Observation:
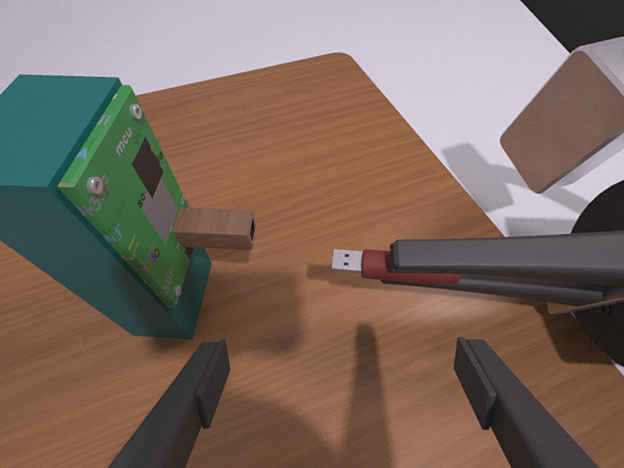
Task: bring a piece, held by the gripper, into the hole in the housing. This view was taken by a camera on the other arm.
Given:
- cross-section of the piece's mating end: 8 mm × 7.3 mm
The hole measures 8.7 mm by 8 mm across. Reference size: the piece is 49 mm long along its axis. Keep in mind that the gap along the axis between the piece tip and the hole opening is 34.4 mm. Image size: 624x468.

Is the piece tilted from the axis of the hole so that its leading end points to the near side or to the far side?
far side
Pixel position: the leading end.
(333, 261)
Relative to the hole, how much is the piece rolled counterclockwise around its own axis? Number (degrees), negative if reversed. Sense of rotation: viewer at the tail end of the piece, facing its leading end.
+13
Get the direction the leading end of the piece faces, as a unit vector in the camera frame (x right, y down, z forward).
[-0.98, -0.07, 0.18]
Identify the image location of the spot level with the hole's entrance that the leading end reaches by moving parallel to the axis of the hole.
(250, 257)
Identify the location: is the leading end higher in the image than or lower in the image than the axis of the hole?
lower
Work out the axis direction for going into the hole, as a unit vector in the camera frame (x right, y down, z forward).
[-1.00, -0.05, 0.04]
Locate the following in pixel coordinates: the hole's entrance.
(252, 230)
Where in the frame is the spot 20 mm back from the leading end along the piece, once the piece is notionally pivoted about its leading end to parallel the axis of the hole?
(382, 263)
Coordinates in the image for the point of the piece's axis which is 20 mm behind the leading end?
(382, 265)
